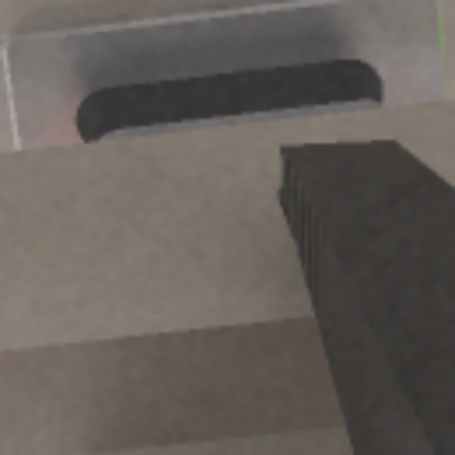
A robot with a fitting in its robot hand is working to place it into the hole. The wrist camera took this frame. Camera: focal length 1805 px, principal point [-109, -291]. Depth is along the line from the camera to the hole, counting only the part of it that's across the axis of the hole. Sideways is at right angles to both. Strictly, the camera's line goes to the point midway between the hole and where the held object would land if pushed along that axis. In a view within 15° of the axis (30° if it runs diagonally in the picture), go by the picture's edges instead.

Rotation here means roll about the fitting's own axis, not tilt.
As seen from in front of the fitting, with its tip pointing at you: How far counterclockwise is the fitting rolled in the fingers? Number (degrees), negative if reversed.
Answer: -4
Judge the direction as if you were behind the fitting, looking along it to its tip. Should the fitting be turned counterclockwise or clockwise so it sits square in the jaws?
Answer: clockwise
